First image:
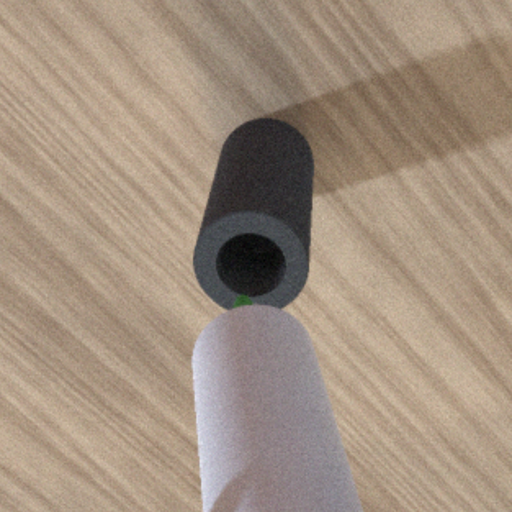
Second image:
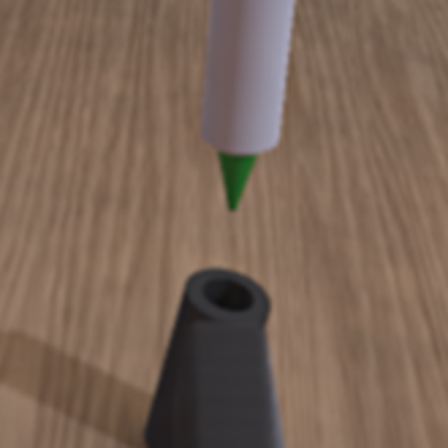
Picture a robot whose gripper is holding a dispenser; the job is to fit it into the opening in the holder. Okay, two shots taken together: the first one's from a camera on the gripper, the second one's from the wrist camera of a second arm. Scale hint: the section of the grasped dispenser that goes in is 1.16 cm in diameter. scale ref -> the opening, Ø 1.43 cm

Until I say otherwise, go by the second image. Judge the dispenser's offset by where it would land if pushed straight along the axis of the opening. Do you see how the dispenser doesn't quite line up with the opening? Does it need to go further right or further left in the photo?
It needs to go further right.
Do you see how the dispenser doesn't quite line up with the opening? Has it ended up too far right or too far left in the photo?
It's ended up too far left.
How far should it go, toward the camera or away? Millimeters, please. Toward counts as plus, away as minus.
-7 mm
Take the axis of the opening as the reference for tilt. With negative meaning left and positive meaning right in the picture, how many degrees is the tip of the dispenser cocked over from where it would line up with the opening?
10°
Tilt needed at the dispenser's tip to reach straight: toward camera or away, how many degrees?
Away, 2°
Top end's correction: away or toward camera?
toward
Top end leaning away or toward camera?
away
